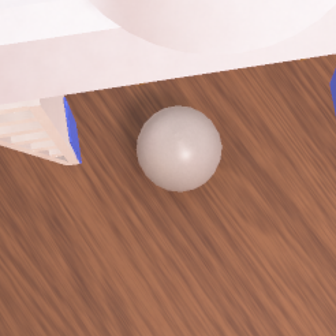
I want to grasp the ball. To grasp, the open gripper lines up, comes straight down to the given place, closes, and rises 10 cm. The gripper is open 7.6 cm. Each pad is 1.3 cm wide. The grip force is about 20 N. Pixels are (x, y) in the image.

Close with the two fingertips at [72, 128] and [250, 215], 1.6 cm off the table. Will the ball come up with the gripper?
Yes.
